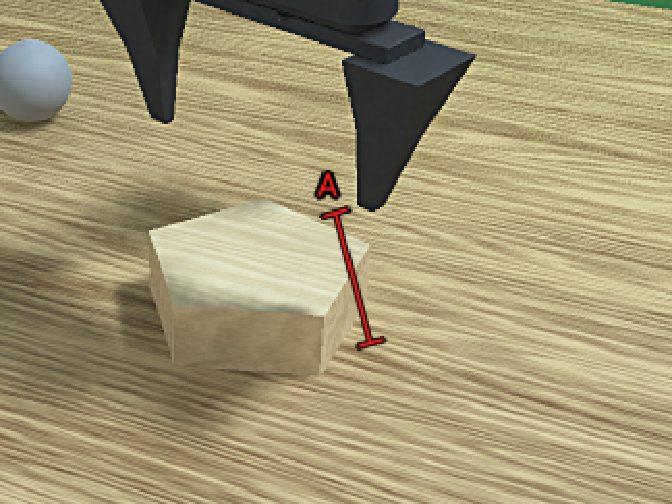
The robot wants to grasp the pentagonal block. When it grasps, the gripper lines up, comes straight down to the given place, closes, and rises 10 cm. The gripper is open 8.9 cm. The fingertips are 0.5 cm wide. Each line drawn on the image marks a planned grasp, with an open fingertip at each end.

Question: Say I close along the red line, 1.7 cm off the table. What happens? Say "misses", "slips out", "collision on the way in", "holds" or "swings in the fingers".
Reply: slips out
